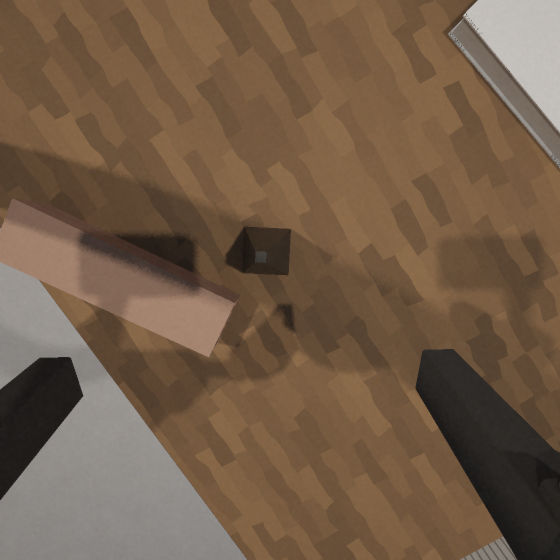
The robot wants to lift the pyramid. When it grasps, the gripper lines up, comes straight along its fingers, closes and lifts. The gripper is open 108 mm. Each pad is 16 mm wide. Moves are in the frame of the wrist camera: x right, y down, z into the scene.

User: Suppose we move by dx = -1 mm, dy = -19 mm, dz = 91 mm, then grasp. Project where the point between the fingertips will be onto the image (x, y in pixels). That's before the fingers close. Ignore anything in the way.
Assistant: (262, 298)

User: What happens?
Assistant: The fingers miss it, and close on air.

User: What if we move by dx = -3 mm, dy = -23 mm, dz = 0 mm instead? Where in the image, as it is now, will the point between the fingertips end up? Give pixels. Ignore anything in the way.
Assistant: (238, 301)

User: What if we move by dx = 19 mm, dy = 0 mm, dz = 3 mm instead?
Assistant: (308, 371)

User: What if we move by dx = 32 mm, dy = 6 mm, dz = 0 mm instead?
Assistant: (348, 391)

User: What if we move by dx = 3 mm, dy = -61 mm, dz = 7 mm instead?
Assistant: (260, 188)

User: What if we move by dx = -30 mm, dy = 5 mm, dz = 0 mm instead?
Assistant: (155, 390)

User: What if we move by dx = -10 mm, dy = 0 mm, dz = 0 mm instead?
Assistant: (217, 373)

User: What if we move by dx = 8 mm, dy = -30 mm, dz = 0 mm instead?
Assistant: (272, 278)

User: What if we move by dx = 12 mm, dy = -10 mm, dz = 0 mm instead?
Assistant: (287, 343)
